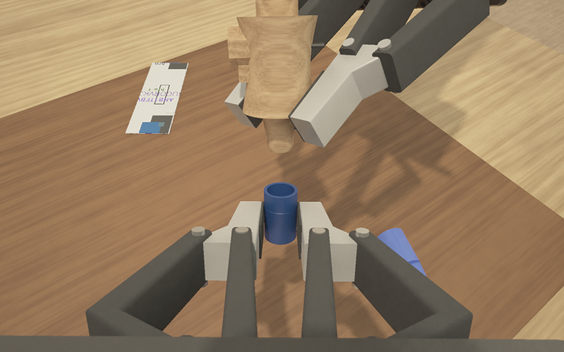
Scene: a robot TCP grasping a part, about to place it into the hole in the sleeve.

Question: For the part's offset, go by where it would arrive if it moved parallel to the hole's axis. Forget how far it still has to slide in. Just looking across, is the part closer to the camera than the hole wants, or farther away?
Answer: farther away
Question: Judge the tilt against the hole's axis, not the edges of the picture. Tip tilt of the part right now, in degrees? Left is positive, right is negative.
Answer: -2°
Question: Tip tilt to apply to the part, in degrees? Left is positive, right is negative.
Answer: +2°
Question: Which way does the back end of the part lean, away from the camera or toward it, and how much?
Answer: Away from the camera, 2 degrees.
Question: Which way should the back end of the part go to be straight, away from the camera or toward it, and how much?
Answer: Toward the camera, 2 degrees.
